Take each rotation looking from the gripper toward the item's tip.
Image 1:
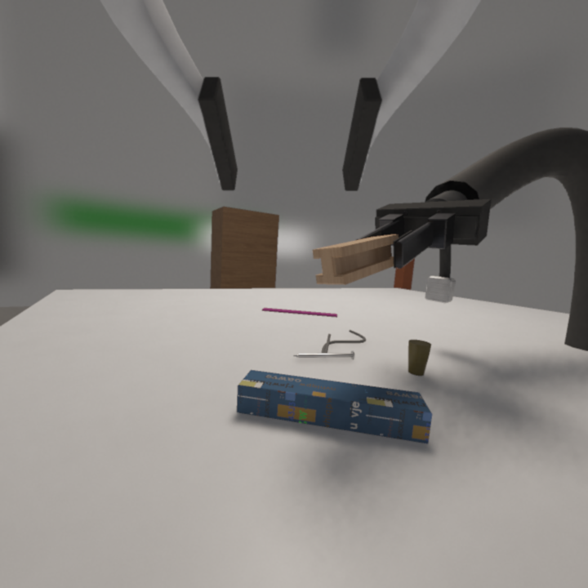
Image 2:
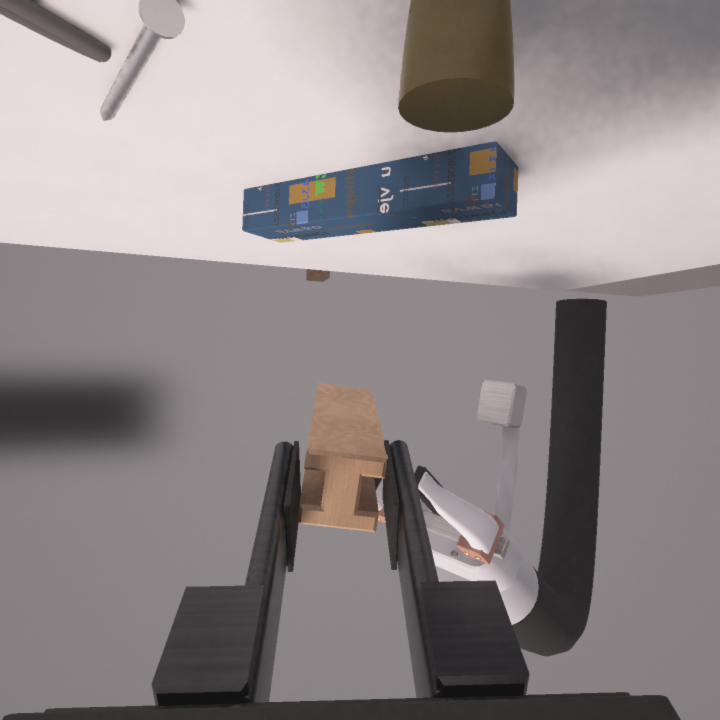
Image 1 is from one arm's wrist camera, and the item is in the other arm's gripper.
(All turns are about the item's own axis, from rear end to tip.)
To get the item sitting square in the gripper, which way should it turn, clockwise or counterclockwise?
counterclockwise
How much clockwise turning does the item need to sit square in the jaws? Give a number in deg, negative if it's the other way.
-8
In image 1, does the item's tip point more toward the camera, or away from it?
toward
